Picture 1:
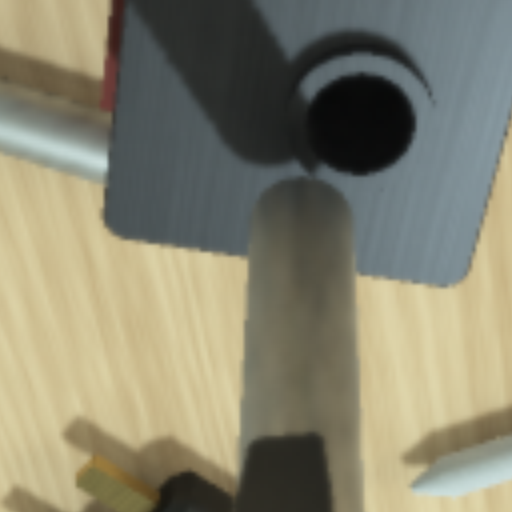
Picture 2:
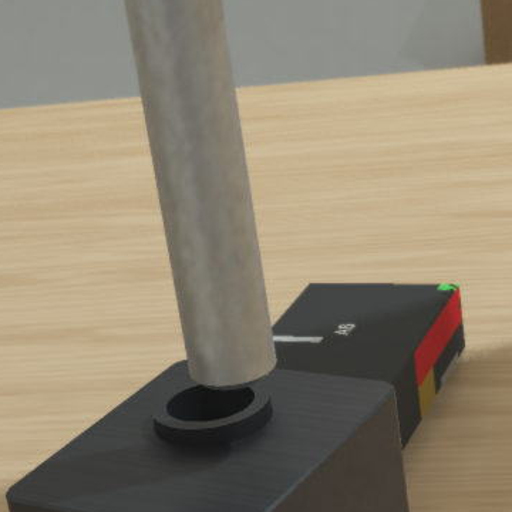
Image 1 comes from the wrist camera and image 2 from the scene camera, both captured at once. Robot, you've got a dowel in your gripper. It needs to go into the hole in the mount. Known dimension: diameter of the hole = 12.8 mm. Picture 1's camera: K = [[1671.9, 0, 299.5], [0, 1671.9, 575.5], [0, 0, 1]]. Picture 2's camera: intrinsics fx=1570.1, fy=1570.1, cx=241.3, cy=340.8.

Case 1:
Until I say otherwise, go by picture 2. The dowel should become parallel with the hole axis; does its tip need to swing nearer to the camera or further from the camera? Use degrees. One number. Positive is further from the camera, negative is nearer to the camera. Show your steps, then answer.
Tip at (234, 374)
30 mm back along its center line: (199, 161)
If it were straight, that would be at (199, 161)
The difference has a component of 0.0 px nearer to the camera
At about 2.22 px/mm, that's 0.0 / 2.22 = 0.0 mm
Its tail end leans asin(0.0 / 30) = 0° that way
Final answer: 0

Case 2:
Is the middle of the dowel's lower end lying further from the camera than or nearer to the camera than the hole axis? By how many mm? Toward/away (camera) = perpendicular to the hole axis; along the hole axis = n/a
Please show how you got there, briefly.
Picture 2: tip at (234, 374), hole at (210, 401)
Picture 1: tip at (301, 218), hole at (360, 125)
Let g be the gap along the axis, d the offset away from picture 2's camera, and s the offset to the right in picture 2
s ≈ 3.9 mm
In picture 2 it looks 3.0 mm out along the axis: 0.91 g + 0.42 d = 3.0
In picture 1 it looks -7.2 mm across the axis (right is positive): 0.92 d + 0.38 s = -7.2
Solving: g = 7.7 mm, d = -9.4 mm
Final answer: Nearer, 9.4 mm
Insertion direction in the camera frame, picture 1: [0.00, -0.67, 0.75]
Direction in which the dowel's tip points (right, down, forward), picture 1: [0.00, -0.67, 0.75]
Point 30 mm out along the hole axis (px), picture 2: (176, 201)
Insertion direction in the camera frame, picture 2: [0.15, 0.91, 0.39]
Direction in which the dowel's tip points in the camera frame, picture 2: [0.15, 0.91, 0.39]
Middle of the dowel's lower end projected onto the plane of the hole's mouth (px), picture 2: (242, 425)
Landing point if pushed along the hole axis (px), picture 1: (302, 185)
